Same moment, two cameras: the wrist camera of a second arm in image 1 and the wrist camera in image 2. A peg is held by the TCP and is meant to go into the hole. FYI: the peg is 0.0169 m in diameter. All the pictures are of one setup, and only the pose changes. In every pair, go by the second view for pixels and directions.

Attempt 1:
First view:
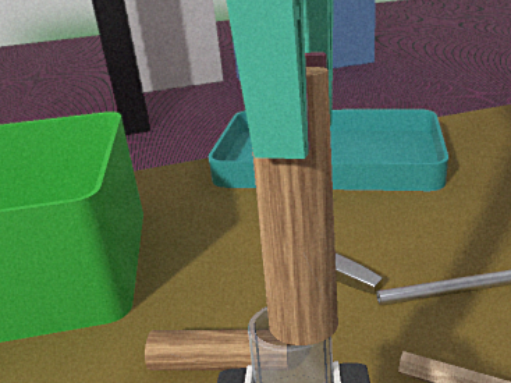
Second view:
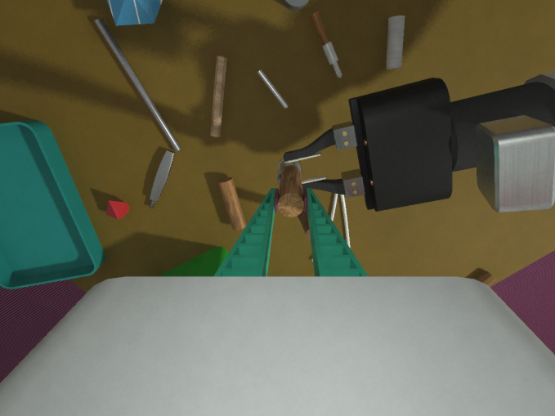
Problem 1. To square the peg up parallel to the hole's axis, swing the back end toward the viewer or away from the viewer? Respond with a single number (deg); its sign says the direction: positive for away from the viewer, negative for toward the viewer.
0

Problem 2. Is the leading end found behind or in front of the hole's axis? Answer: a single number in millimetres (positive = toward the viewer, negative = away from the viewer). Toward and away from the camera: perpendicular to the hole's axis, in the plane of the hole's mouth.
+4
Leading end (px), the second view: [290, 174]
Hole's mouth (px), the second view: [289, 178]
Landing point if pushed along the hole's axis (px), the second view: [290, 174]

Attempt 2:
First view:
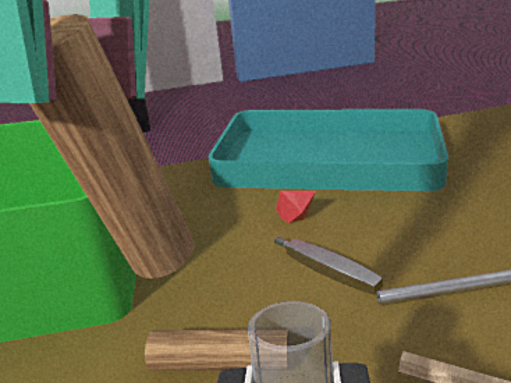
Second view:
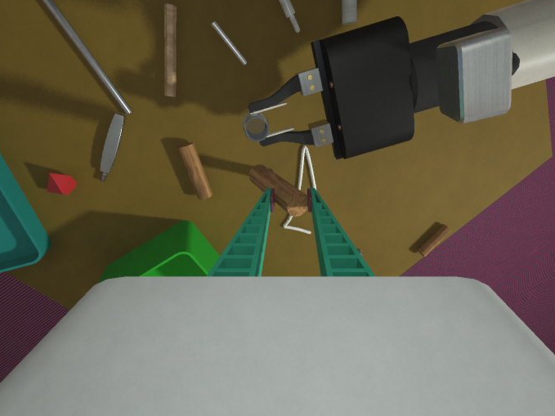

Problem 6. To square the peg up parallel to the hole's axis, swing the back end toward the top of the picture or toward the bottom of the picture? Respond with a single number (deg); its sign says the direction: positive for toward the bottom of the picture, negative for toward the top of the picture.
-2

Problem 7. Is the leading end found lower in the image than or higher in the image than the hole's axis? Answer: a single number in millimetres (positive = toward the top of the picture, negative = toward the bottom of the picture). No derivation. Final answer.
-33
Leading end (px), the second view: [258, 174]
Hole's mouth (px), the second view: [256, 129]
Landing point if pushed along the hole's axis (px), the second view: [257, 168]
